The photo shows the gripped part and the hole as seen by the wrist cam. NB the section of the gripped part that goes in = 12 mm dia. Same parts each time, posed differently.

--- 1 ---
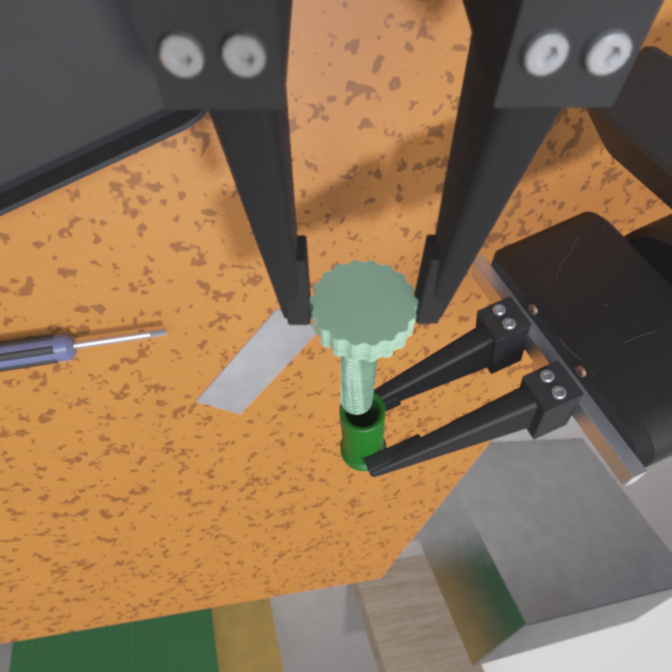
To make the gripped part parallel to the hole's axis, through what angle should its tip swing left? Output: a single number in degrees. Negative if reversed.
-3.1

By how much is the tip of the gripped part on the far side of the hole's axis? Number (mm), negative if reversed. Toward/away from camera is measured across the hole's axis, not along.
-1.6

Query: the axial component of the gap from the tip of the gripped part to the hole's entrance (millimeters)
12.0 mm

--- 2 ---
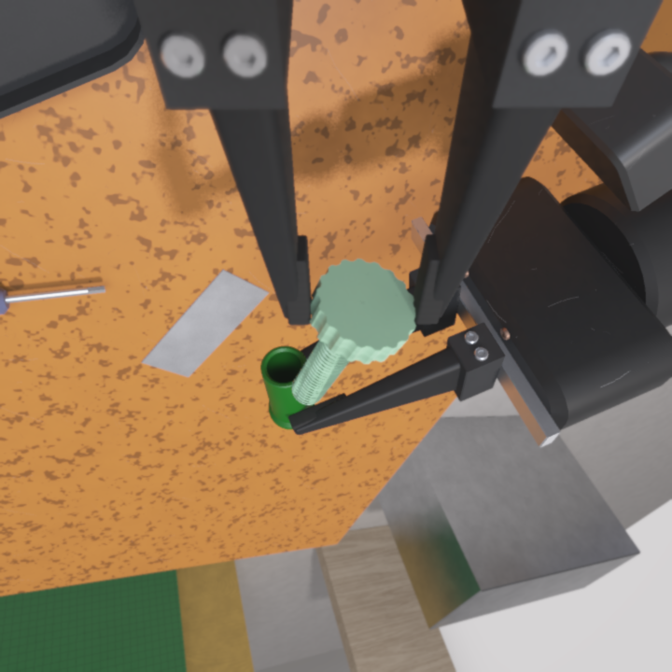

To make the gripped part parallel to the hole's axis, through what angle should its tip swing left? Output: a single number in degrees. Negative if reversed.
-18.2

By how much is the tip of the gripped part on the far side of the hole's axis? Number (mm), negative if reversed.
-13.6

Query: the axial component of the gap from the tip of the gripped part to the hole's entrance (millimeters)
4.2 mm

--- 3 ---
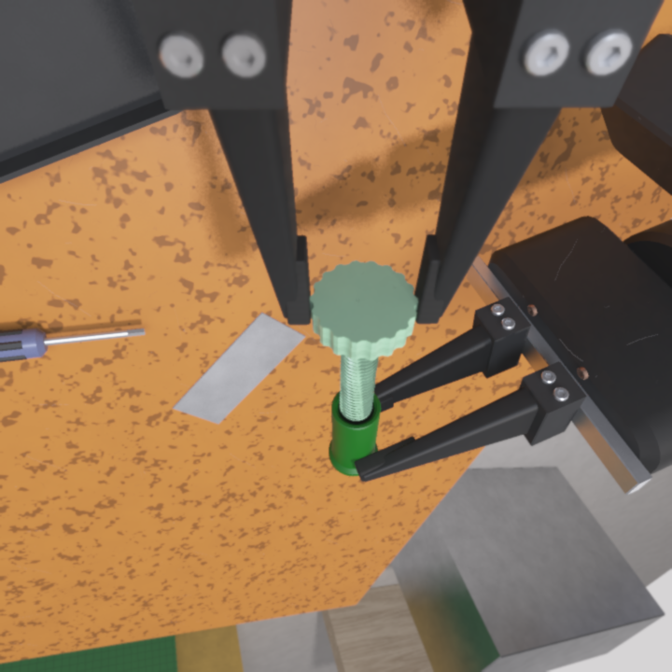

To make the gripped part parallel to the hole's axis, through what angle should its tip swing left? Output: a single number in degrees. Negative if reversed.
-0.2

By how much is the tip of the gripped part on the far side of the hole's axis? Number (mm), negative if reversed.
-0.1

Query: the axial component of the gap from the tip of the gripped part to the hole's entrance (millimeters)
0.2 mm
